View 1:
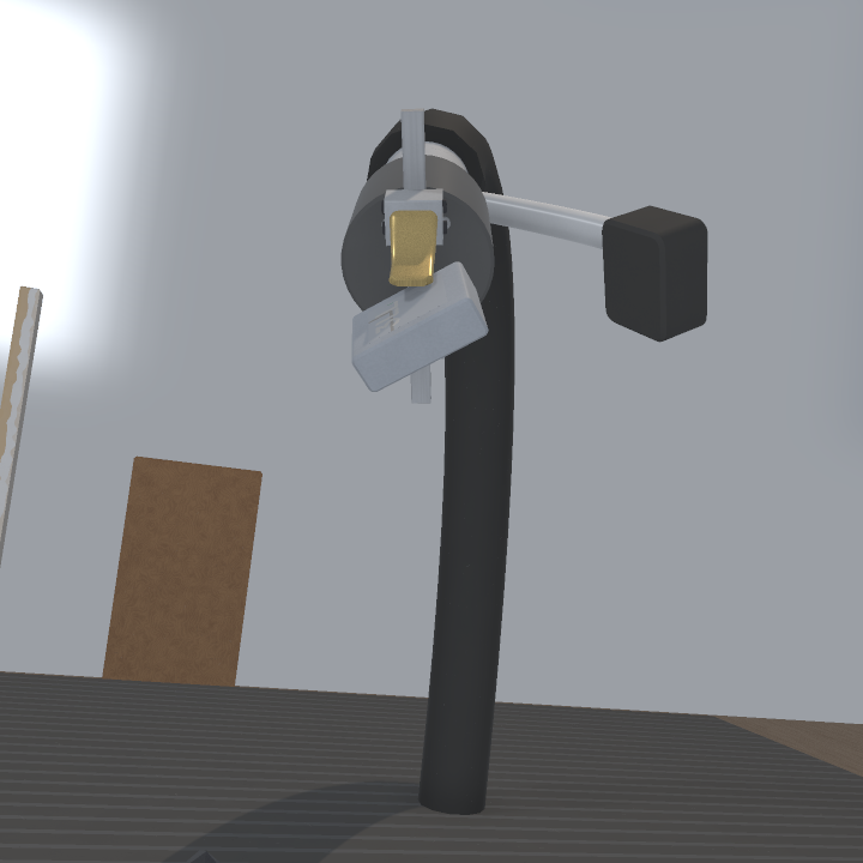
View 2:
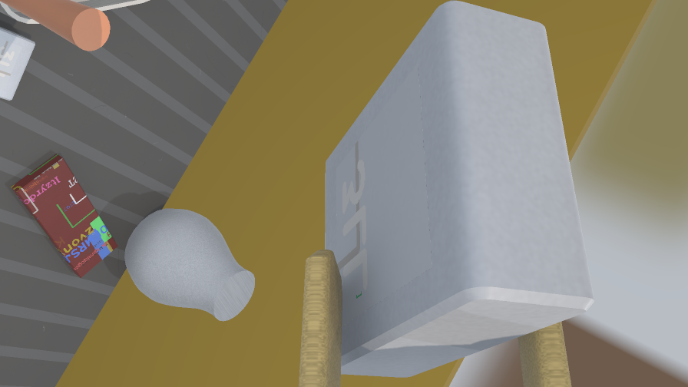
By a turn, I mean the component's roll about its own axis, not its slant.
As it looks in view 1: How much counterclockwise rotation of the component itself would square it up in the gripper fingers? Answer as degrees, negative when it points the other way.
-27

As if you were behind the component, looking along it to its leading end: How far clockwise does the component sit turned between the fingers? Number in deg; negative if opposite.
27

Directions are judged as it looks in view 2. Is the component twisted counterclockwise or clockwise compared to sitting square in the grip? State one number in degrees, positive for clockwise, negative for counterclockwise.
27

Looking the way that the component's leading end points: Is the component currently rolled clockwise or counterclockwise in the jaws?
Clockwise
